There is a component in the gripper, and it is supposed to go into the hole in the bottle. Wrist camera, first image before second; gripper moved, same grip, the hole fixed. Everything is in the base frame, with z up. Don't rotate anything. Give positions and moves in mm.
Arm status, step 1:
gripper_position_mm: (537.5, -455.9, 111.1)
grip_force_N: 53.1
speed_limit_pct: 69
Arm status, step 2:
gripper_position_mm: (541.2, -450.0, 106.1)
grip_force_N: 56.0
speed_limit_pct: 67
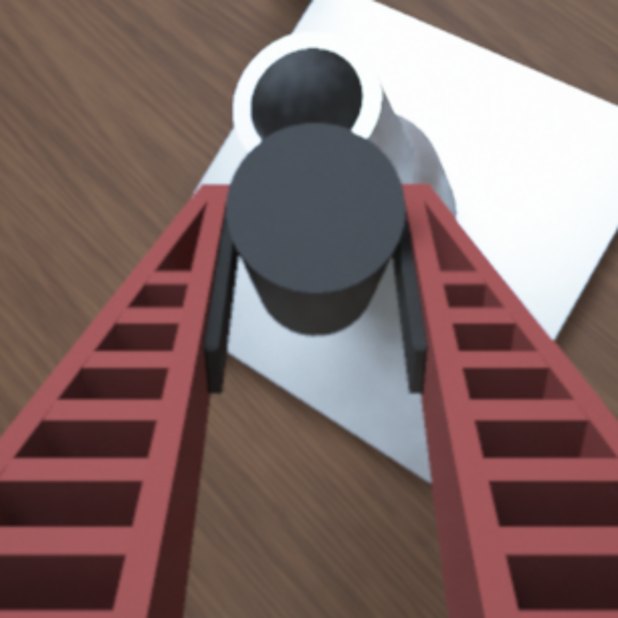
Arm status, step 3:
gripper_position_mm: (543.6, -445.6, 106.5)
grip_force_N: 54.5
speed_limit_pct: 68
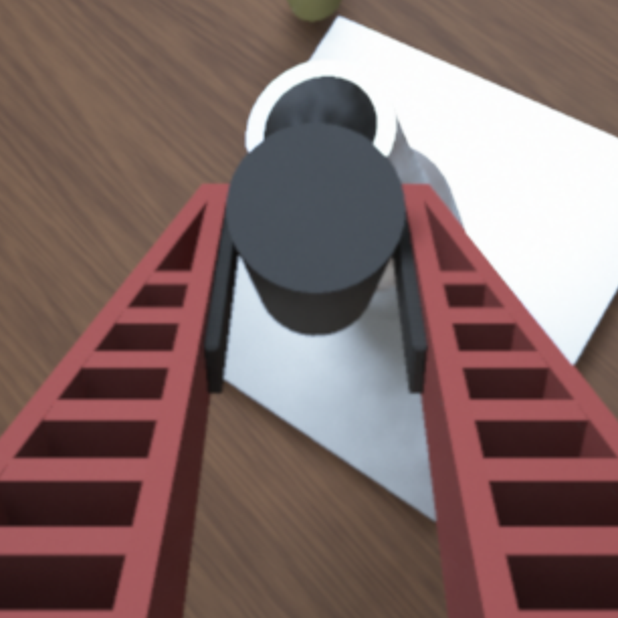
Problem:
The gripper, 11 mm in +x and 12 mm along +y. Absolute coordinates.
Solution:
(554.6, -433.6, 106.5)

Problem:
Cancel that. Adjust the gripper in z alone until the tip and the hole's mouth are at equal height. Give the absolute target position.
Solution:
(543.6, -445.6, 102.2)

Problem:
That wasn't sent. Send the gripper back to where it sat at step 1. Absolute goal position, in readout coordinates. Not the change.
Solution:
(537.5, -455.9, 111.1)
